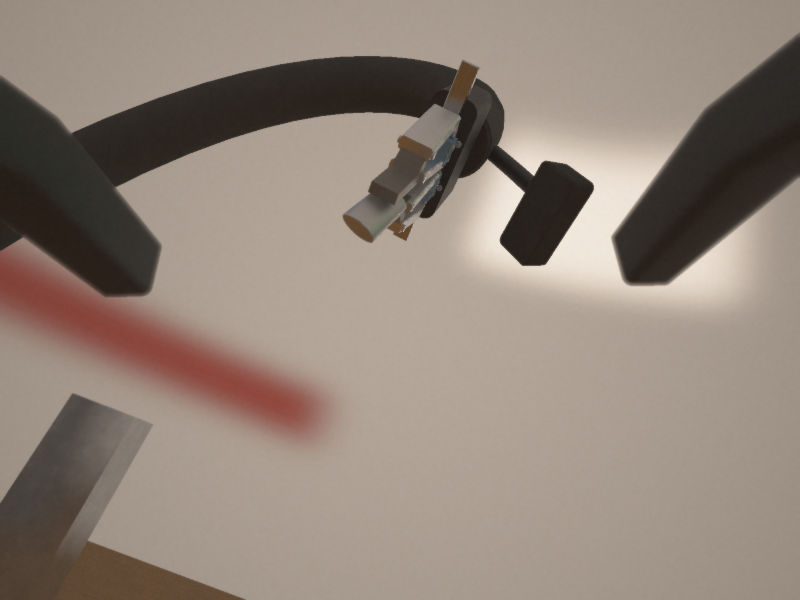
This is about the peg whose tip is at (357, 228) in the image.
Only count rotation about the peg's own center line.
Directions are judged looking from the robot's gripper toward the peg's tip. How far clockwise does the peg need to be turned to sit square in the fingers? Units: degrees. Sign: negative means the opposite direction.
18
